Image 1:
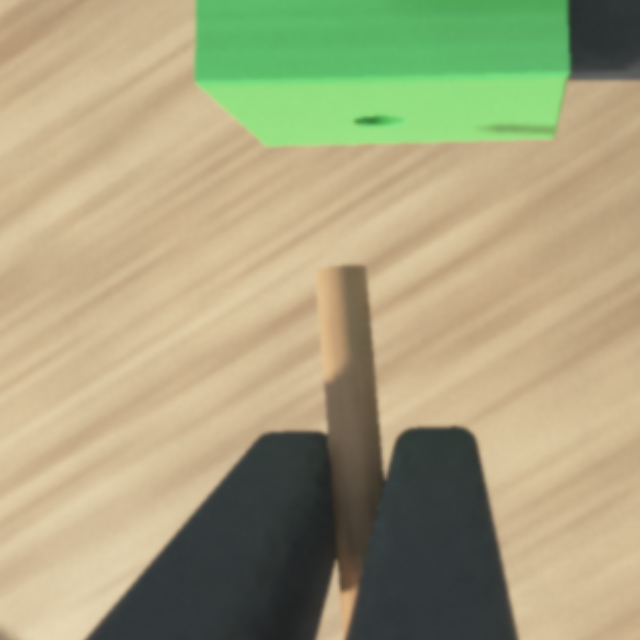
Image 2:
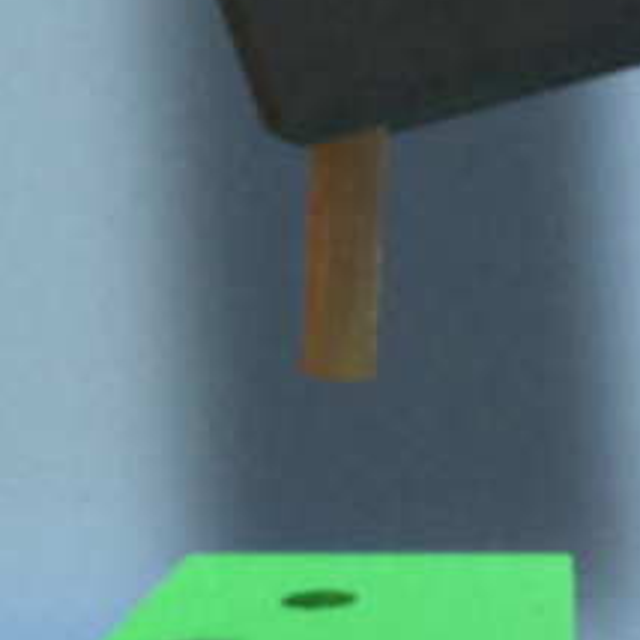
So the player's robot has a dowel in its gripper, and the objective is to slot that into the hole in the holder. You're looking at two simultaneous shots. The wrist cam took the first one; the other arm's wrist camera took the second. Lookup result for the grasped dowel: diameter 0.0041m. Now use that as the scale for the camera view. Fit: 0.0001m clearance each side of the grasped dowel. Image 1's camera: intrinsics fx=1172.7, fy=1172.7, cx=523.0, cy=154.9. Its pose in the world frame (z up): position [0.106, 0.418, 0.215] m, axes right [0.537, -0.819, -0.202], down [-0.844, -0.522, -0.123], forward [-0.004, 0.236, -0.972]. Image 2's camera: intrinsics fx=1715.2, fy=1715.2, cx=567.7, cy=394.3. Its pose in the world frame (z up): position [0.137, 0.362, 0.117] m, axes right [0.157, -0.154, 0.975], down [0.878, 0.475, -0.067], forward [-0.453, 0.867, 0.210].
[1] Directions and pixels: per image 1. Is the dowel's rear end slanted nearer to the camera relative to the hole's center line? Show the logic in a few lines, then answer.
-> If it were straight, the dowel would be seen about 85° from end-on
It's seen about 81° from end-on
Its rear end leans 85 - 81 = 4° nearer to the camera, so its leading end points further from the camera
Final answer: yes
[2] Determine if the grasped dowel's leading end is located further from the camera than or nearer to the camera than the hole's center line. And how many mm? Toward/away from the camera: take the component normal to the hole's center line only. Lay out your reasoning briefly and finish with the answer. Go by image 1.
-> Image 1: leading end at [341, 269], hole at [380, 121]
Image 2: leading end at [337, 374], hole at [317, 599]
Let g be the gap along the axis, d the offset away from image 1's camera, and s the offset to the right in image 1
s ≈ -3.3 mm
In image 1 it looks 12.0 mm out along the axis: 0.98 g + 0.2 d = 12.0
In image 2 it looks 1.3 mm across the axis (right is positive): -0.96 d - 0.27 s = 1.3
Solving: g = 12.3 mm, d = -0.4 mm
Final answer: nearer, 0.4 mm
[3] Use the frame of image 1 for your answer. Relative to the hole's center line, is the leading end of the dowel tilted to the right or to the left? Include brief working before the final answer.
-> Leading end at [341, 269]
20 mm back along its center line: [361, 525]
If it were straight, that would be at [341, 525]
The difference has a component of 20.1 px to the right
At about 13.02 px/mm, that's 20.1 / 13.02 = 1.5 mm
Its rear end leans asin(1.5 / 20) = 4° that way, so its leading end points to the left
Final answer: left
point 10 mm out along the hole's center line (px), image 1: [381, 240]
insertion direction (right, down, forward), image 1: [-0.03, -0.98, 0.17]
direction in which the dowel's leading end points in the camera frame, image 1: [-0.12, -0.96, 0.24]
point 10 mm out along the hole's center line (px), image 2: [314, 422]
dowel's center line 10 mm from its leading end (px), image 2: [345, 199]
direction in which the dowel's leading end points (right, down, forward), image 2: [-0.07, 0.98, 0.21]
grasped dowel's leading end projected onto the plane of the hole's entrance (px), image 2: [340, 585]
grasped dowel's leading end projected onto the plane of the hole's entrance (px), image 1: [340, 120]
